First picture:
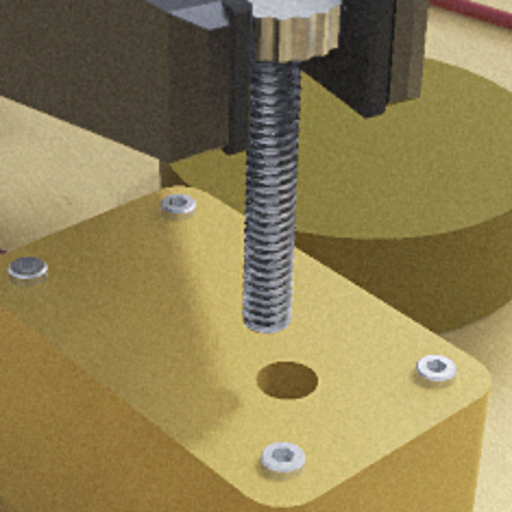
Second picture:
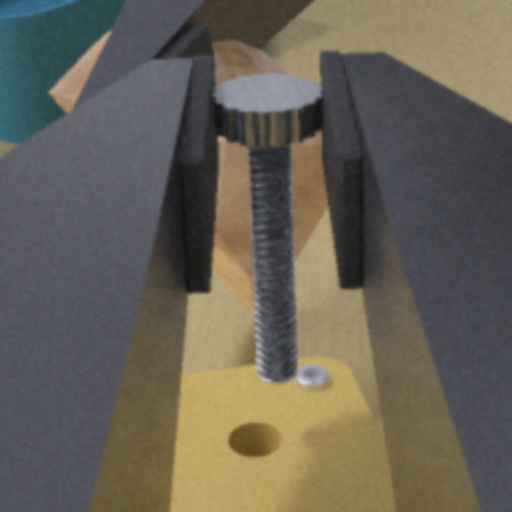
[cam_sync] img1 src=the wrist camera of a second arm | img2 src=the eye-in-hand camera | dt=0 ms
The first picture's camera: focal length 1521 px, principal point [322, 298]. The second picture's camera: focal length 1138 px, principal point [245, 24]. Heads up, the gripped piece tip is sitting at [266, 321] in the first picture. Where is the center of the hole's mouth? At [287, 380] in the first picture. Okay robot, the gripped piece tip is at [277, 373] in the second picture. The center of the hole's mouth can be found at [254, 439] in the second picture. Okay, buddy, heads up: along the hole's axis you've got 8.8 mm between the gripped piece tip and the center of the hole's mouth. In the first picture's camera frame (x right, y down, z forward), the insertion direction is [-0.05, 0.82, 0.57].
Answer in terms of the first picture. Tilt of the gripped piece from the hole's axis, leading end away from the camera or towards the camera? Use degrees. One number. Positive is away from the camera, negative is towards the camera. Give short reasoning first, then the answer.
If it were straight, the gripped piece would be seen about 54° from end-on
It's seen about 54° from end-on
Its top leans 54 - 54 = 0°
=> 0
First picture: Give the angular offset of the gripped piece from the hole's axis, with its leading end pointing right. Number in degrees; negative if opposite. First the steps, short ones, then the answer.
Leading end at [266, 321]
30 mm back along its center line: [275, 45]
If it were straight, that would be at [275, 45]
The difference has a component of 0.2 px right
At about 11.35 px/mm, that's 0.2 / 11.35 = 0.0 mm
Its top leans asin(0.0 / 30) = 0° that way
=> 0
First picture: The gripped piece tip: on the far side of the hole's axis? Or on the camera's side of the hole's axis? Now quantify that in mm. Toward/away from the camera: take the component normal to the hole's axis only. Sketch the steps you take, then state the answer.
The first picture: leading end at [266, 321], hole at [287, 380]
The second picture: leading end at [277, 373], hole at [254, 439]
Let g be the gap along the axis, d the offset away from the first picture's camera, and s the offset to the right in the first picture
s ≈ -2.3 mm
In the first picture it looks 5.8 mm out along the axis: 0.79 g + 0.62 d + 0.01 s = 5.8
In the second picture it looks 7.2 mm out along the axis: 0.8 g - 0.5 d + 0.34 s = 7.2
Solving: g = 8.8 mm, d = -1.8 mm
=> 1.8 mm to the camera's side
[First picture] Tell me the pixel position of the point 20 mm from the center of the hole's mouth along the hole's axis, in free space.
[294, 216]
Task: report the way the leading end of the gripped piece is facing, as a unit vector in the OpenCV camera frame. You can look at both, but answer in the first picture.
[-0.05, 0.82, 0.57]
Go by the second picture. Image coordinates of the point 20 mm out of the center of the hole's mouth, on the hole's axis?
[248, 291]
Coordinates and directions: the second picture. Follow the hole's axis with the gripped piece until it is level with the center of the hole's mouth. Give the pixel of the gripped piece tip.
[279, 436]
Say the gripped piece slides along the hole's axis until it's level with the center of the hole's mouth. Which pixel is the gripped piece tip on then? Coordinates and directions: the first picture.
[264, 390]
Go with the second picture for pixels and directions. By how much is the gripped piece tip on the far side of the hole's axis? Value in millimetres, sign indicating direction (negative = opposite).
0.3
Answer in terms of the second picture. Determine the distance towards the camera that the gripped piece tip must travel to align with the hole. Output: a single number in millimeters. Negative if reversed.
0.3
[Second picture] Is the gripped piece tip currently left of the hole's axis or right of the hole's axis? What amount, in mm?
3.0 mm right
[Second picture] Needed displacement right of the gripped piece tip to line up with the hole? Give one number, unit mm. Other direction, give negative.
-3.0
